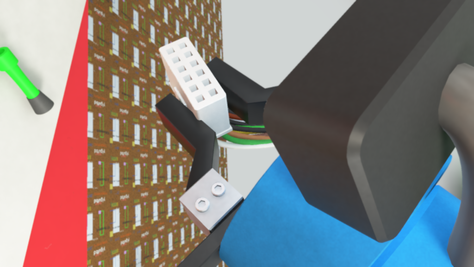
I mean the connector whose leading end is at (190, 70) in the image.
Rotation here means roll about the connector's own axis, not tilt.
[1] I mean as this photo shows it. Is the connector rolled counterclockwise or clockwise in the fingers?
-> Clockwise

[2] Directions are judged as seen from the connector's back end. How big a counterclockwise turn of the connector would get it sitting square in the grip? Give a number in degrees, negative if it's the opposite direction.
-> -16
